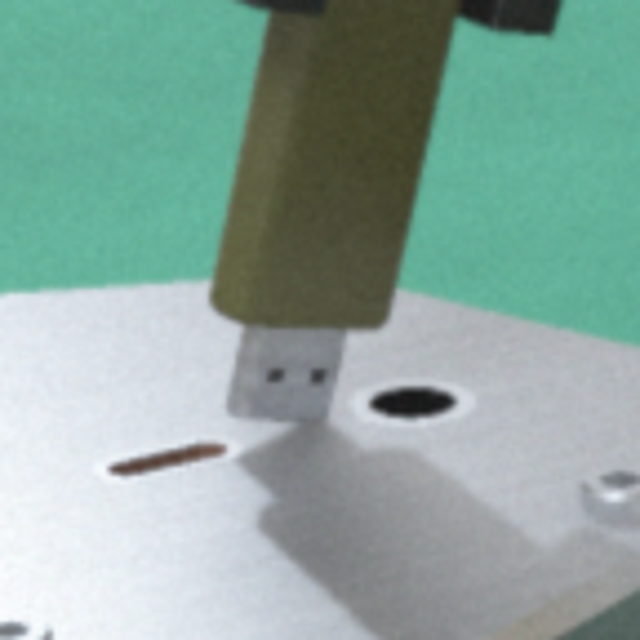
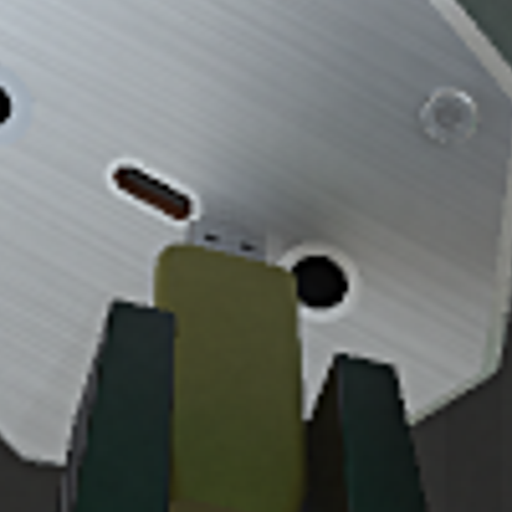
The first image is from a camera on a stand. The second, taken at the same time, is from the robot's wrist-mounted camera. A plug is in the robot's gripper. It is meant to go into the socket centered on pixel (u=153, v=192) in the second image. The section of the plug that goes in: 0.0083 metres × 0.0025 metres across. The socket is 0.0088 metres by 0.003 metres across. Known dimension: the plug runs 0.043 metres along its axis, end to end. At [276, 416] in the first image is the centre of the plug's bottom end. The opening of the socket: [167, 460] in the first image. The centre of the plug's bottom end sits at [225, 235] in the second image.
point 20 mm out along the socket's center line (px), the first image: [152, 177]
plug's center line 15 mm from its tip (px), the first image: [322, 204]
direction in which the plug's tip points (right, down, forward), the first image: [-0.20, 0.95, 0.25]
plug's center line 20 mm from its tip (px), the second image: [226, 353]
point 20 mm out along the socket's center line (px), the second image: [93, 279]
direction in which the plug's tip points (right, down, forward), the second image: [0.01, -0.62, 0.79]
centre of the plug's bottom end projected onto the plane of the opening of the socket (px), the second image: [228, 230]
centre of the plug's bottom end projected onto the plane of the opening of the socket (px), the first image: [277, 432]
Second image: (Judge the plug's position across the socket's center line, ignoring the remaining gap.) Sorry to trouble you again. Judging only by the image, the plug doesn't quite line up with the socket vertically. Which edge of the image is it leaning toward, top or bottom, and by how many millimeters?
Bottom, 3 mm
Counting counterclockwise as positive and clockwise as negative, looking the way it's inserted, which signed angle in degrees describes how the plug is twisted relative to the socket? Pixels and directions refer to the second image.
8°
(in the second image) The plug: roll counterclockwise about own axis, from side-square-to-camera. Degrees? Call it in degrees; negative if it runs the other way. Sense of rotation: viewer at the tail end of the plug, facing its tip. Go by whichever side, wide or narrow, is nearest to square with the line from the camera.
-17
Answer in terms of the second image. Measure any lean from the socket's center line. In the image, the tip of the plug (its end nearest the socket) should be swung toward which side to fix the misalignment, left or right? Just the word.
right
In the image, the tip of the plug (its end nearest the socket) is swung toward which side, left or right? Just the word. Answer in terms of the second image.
left
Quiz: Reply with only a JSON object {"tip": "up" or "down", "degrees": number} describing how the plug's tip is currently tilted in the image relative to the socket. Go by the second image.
{"tip": "up", "degrees": 7}
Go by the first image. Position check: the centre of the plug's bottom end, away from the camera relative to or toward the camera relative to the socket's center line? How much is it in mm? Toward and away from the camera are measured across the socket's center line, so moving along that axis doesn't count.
4 mm away
